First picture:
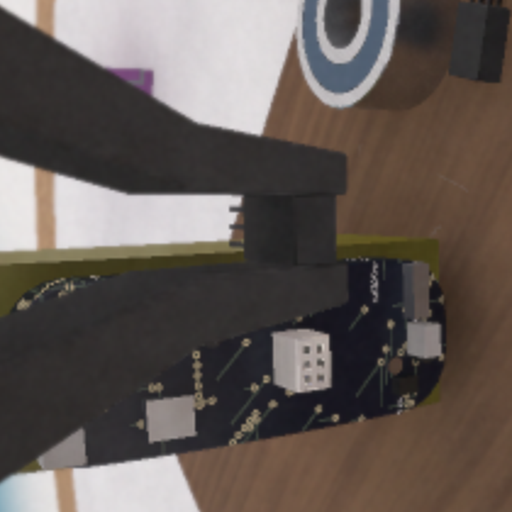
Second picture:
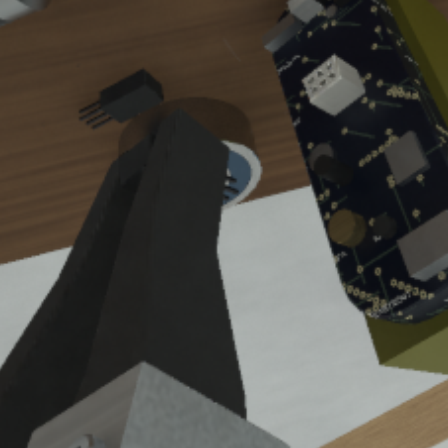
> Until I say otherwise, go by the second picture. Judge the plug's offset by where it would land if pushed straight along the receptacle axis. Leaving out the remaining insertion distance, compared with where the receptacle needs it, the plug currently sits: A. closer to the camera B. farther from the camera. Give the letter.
B

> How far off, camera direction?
1 mm too far from the camera.

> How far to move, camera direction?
1 mm toward the camera.

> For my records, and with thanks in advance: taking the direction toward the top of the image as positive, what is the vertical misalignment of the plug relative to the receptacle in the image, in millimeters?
-29 mm

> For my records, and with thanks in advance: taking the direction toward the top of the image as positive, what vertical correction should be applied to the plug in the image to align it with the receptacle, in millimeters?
+29 mm
